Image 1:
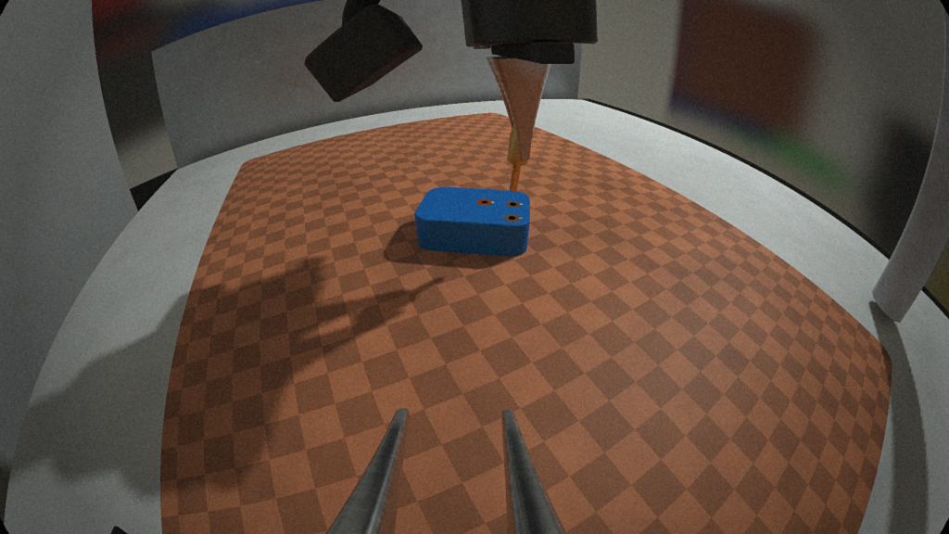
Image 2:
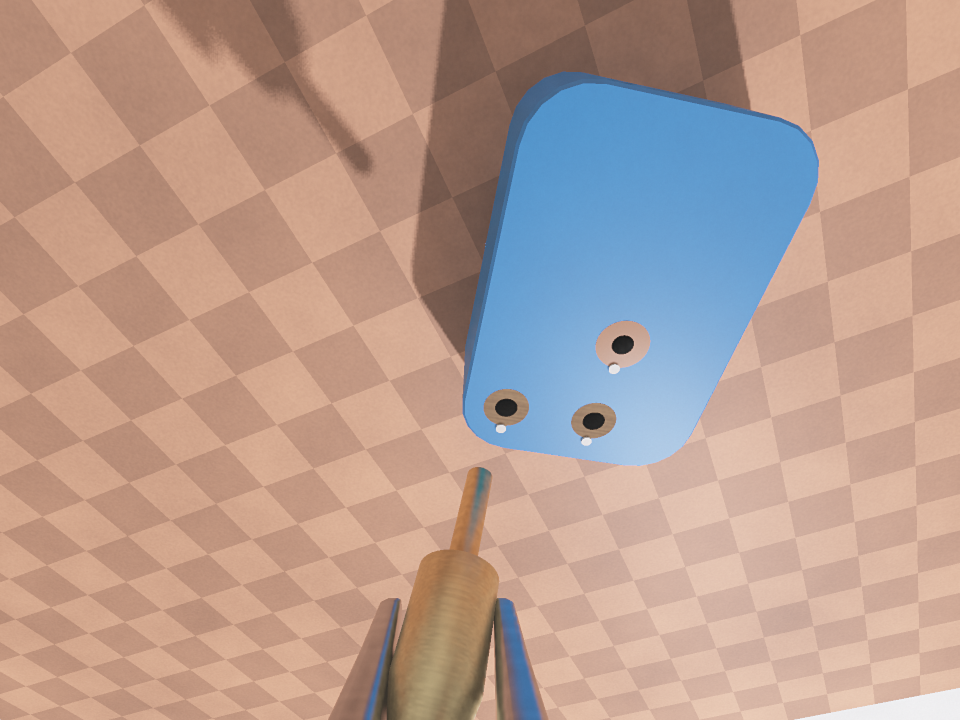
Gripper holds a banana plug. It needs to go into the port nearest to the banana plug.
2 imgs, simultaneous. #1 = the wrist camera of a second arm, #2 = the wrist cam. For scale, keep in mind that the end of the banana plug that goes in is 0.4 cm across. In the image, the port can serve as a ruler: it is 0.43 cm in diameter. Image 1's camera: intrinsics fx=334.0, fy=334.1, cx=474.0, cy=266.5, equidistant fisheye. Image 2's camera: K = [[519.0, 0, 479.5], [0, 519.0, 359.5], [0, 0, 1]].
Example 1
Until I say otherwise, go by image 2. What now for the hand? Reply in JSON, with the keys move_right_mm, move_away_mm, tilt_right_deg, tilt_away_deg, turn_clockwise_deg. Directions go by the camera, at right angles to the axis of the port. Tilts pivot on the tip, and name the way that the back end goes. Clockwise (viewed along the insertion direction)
{"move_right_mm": 4.8, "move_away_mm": 1.4, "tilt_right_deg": 9, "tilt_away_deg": -3, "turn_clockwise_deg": 0}

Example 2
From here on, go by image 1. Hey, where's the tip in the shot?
[513, 190]

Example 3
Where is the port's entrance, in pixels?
[512, 217]

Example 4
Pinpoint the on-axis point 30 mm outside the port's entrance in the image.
[515, 167]

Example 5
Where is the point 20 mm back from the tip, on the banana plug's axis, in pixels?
[518, 156]

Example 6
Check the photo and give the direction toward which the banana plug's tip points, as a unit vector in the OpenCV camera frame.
[-0.06, 0.69, 0.72]

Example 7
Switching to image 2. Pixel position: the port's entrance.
[506, 407]

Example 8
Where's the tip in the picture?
[480, 473]

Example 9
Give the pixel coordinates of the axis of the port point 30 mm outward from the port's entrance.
[515, 534]

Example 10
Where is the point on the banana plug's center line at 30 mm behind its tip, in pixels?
[438, 671]

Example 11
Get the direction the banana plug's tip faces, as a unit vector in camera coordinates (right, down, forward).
[0.16, -0.56, 0.81]

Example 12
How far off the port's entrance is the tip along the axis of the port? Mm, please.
19.0 mm

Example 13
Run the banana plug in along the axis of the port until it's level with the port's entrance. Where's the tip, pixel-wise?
[480, 402]

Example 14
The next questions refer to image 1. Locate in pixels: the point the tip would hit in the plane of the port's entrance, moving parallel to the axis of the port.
[511, 222]
